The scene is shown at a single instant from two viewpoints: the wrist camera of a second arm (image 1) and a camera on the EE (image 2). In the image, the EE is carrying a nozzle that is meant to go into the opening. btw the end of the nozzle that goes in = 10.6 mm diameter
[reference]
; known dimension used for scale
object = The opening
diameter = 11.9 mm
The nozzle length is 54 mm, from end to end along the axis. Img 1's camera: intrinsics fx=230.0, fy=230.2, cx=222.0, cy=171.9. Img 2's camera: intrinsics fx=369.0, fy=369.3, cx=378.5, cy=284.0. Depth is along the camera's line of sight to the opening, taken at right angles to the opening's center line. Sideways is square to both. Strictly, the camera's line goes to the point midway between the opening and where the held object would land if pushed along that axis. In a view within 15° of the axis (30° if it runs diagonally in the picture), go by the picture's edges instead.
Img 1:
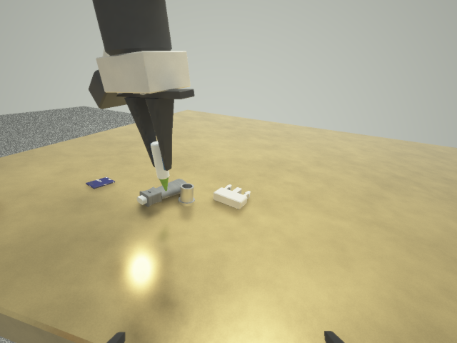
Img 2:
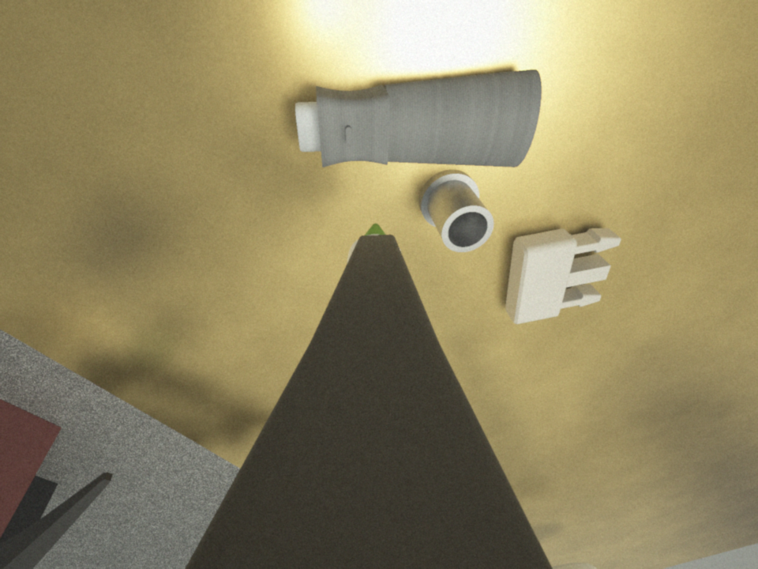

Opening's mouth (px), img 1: (187, 186)
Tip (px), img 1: (166, 190)
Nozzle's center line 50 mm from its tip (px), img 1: (157, 146)
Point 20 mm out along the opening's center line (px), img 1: (187, 170)
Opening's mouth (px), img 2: (467, 230)
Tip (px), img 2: (375, 226)
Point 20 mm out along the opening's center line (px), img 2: (493, 271)
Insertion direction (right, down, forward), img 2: [-0.14, -0.63, 0.77]
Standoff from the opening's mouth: 2 mm
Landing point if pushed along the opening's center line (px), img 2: (374, 223)
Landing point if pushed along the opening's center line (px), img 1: (166, 192)
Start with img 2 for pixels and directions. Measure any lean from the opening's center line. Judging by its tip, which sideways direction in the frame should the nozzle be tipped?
Left
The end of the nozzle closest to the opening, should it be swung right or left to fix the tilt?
It should be swung left.
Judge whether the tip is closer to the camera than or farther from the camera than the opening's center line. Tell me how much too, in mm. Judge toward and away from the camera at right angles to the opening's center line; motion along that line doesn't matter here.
Closer, 15 mm
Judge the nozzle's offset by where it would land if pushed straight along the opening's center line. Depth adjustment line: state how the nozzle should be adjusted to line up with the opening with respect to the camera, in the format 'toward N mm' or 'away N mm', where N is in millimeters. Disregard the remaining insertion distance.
away 15 mm
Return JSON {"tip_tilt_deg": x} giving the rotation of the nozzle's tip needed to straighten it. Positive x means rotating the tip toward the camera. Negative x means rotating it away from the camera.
{"tip_tilt_deg": 9}
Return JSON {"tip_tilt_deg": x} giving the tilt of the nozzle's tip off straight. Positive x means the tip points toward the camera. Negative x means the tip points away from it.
{"tip_tilt_deg": -9}
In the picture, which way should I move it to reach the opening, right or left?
right
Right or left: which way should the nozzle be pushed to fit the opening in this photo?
It should be pushed to the right.
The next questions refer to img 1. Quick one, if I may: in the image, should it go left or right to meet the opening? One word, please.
right
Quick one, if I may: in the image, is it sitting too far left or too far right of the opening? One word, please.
left
